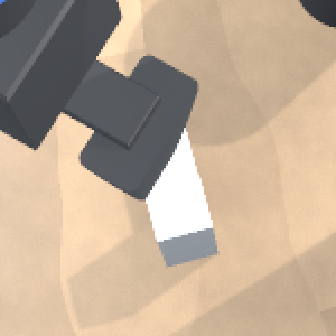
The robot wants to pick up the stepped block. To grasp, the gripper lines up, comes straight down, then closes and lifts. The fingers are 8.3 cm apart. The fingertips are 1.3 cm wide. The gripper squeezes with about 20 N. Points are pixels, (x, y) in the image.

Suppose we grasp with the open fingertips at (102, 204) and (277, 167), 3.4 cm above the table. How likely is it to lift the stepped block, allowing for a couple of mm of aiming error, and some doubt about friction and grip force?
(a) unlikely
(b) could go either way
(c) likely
c
